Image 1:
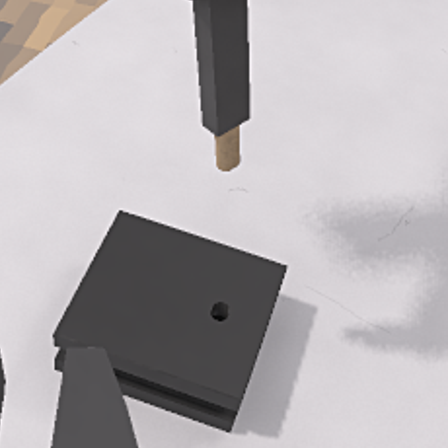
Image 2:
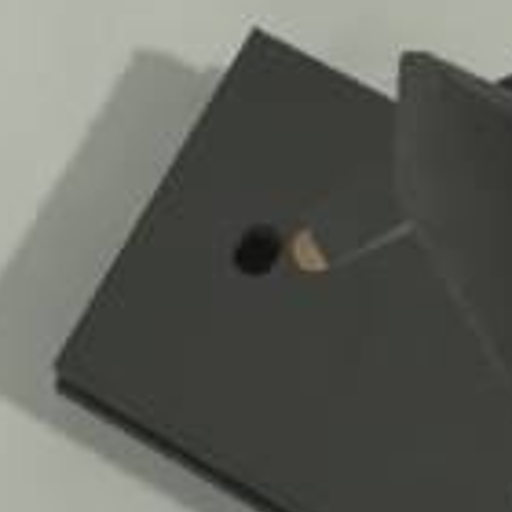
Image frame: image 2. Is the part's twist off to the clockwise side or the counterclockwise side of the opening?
clockwise
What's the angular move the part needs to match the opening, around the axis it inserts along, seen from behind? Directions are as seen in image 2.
33.2 degrees counterclockwise
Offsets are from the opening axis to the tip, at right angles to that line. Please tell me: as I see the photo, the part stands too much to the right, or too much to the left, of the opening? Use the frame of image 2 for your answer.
Too much to the right
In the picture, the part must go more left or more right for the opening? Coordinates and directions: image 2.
More left
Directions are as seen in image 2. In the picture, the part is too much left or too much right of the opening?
Too much right
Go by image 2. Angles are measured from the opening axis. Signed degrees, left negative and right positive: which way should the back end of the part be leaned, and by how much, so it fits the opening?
-9.7°
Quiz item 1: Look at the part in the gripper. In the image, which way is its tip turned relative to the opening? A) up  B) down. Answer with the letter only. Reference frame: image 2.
A
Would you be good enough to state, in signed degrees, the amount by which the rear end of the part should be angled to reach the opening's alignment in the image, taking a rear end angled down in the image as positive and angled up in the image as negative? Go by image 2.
-3.5°
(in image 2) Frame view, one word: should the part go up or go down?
up
